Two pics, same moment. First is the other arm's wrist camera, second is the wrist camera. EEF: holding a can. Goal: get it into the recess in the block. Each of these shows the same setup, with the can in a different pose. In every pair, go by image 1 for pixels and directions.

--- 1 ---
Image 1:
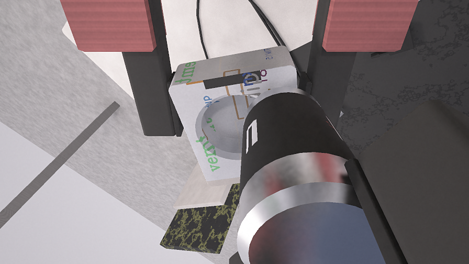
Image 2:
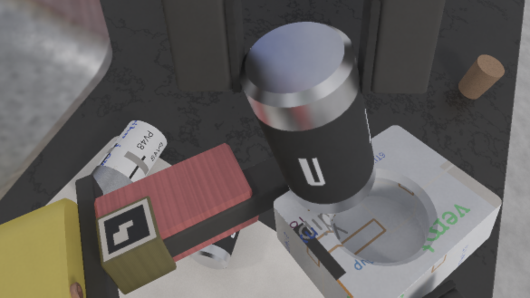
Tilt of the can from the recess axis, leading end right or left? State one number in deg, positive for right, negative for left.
1
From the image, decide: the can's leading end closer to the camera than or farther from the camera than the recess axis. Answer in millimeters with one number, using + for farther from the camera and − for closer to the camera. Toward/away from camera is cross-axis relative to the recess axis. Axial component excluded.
-4.7
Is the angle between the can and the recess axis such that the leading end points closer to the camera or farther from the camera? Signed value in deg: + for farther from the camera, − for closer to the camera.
14
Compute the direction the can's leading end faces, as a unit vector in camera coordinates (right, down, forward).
[0.04, -0.44, 0.90]

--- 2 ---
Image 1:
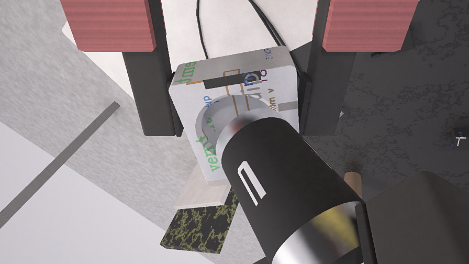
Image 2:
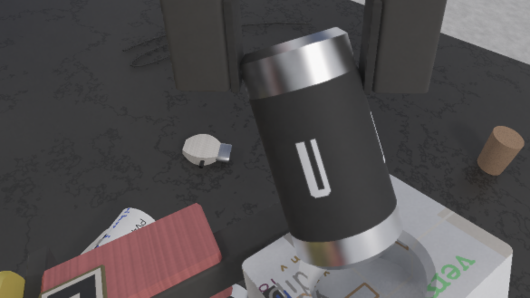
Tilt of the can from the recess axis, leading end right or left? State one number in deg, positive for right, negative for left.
-22
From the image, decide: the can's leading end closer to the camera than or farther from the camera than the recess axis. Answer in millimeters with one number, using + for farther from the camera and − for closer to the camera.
-1.1
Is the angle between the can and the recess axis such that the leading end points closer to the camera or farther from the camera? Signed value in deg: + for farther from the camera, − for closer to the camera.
1
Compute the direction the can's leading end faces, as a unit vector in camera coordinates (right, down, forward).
[-0.39, -0.56, 0.73]

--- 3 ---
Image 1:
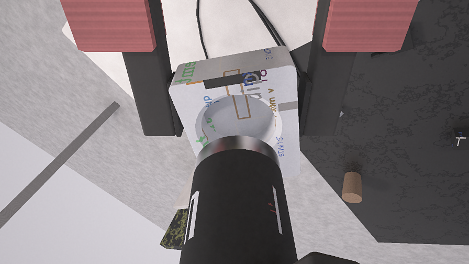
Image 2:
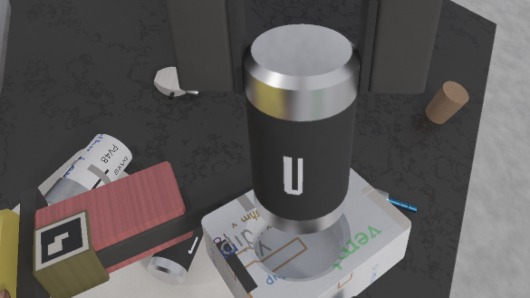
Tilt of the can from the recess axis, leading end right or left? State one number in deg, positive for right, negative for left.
0
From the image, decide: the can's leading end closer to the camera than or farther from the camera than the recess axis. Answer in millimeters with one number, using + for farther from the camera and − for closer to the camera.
0.4
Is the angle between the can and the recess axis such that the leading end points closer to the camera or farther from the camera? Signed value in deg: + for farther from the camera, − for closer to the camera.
0
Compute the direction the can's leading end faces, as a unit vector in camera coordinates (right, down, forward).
[-0.02, -0.64, 0.77]

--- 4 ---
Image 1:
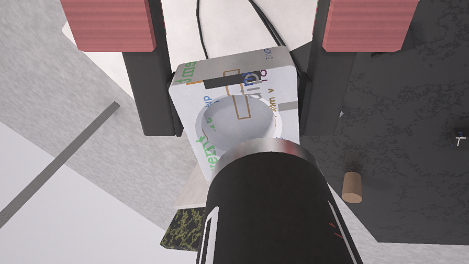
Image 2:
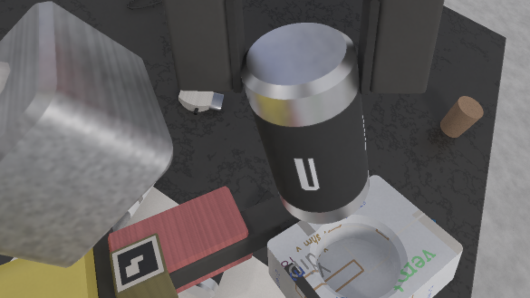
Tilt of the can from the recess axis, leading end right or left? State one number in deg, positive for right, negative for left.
1
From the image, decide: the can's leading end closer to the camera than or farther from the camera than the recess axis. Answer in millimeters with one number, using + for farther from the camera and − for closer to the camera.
-10.5
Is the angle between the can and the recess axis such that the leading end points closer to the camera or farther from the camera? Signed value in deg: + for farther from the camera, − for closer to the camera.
12
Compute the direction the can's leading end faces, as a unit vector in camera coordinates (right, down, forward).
[0.01, -0.47, 0.88]

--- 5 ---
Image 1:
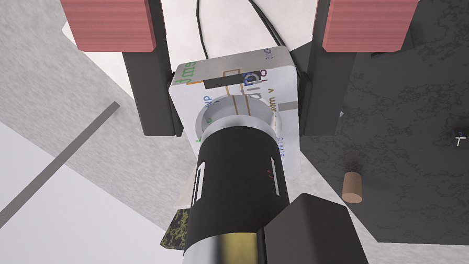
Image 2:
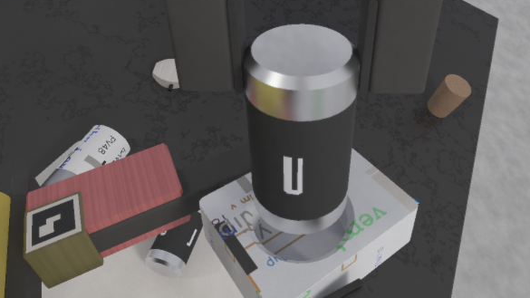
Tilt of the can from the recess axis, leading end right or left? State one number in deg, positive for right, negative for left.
0
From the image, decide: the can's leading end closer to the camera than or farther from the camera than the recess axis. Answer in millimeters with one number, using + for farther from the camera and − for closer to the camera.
0.0
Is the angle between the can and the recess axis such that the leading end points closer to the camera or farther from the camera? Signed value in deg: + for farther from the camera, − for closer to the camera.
0
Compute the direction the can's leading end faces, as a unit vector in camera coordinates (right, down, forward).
[-0.01, -0.64, 0.77]

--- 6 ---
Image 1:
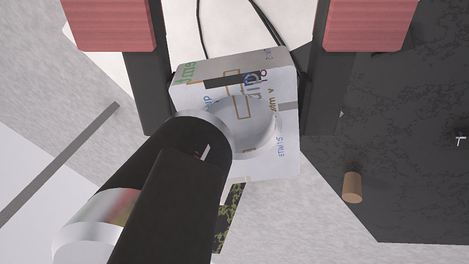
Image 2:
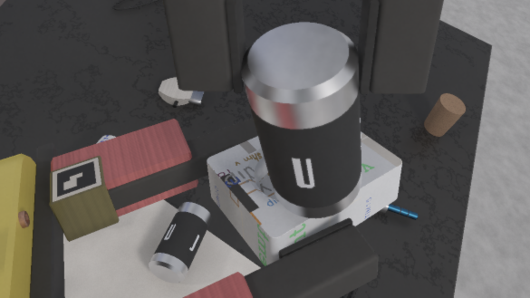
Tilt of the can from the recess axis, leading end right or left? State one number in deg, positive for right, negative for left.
11
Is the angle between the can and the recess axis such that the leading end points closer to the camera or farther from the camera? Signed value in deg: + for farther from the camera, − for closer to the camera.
11
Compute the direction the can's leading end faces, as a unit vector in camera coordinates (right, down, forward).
[0.16, -0.45, 0.88]
